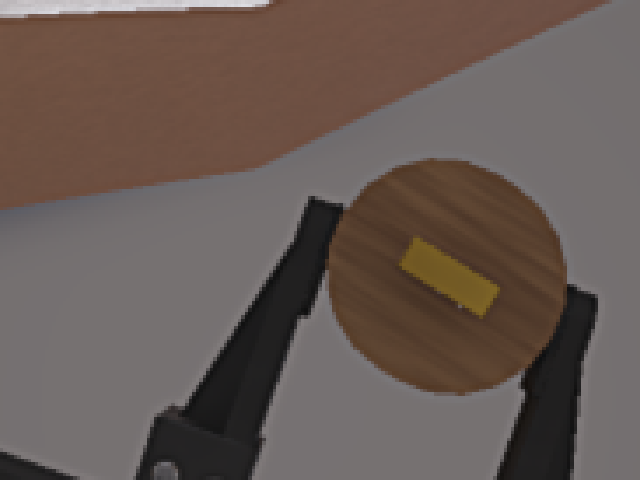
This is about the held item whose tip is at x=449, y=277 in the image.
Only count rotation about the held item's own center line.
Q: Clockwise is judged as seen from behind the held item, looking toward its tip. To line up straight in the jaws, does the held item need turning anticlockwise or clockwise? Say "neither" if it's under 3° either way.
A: Clockwise

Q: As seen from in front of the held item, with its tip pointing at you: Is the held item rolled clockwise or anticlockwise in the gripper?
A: Clockwise

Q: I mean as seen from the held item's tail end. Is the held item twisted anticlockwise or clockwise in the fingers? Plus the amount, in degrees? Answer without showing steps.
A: Anticlockwise, 12°

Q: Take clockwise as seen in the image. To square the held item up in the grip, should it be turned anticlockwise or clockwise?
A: Anticlockwise
